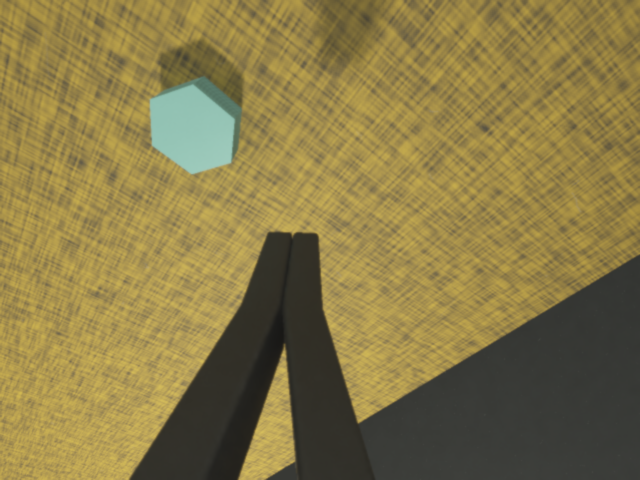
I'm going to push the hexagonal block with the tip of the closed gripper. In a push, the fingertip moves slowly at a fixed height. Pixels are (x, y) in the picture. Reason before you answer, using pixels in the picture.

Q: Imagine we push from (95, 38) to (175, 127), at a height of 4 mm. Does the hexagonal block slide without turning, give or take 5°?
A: Center of mass: (197, 126)
Looking along the push, its line passes 9 mm right of the center of mass.
Pushing on the right turns it counterclockwise.
Answer: No.
